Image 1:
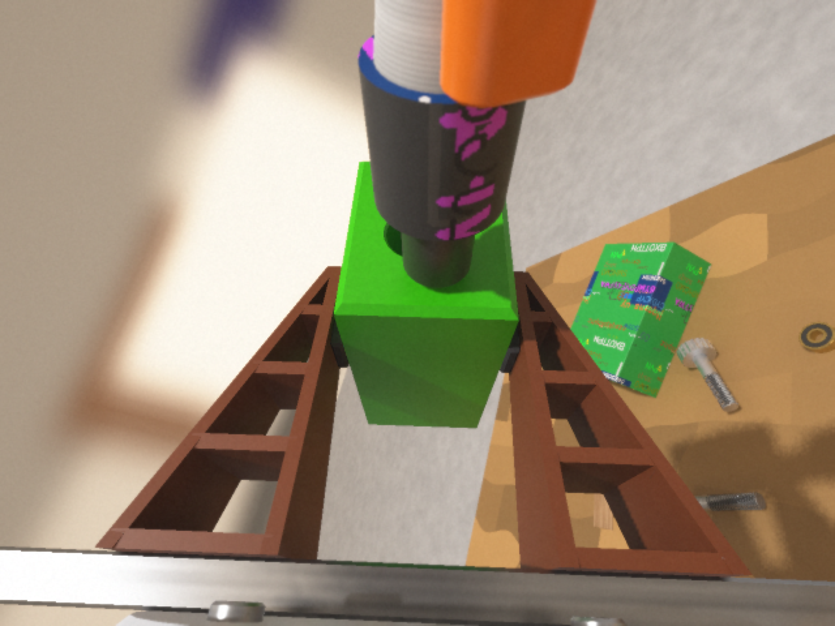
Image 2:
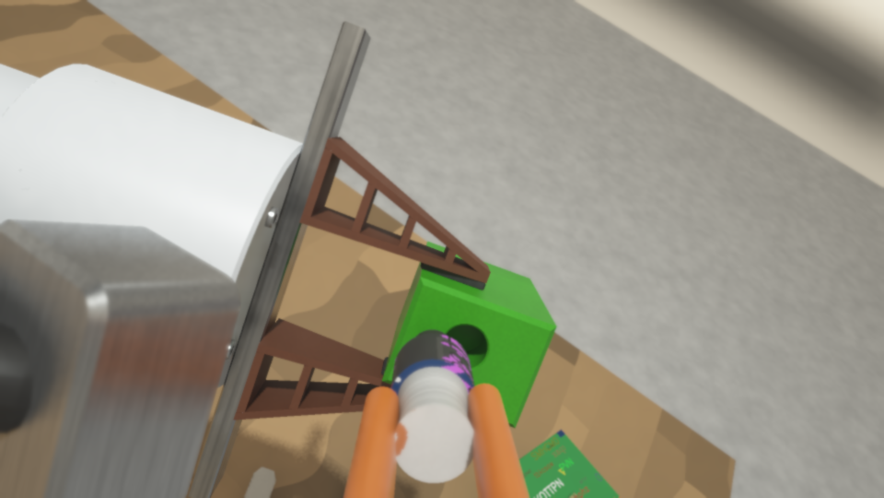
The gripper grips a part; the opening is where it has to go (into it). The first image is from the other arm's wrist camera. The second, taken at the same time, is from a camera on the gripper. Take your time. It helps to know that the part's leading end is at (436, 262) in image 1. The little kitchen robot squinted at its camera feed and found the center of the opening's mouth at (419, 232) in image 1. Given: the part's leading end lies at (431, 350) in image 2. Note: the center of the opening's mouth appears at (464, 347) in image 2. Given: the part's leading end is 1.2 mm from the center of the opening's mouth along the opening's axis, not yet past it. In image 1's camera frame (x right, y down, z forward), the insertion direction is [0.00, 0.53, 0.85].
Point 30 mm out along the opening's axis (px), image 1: (420, 47)
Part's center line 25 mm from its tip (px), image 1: (443, 115)
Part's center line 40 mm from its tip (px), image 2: (433, 420)
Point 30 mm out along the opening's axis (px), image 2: (468, 395)
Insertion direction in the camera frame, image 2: [0.02, -0.16, 0.99]
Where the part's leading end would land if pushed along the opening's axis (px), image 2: (432, 348)
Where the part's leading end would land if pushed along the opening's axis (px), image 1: (436, 267)
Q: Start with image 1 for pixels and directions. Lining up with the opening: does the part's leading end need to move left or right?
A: Left
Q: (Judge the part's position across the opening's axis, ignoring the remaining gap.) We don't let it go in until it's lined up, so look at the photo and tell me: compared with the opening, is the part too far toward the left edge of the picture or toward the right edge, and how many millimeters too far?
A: Toward the right edge, 3.0 mm
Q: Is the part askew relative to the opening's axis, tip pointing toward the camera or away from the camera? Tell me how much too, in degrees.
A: Toward, 2 deg
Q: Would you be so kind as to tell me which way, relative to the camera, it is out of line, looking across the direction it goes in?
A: Toward the camera
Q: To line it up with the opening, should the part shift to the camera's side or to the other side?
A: the other side
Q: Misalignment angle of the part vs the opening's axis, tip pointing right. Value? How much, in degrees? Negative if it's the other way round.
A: +1
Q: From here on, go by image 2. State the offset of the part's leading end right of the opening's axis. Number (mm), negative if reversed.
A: -8.1
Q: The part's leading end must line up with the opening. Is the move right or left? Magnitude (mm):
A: Right, 8.1 mm
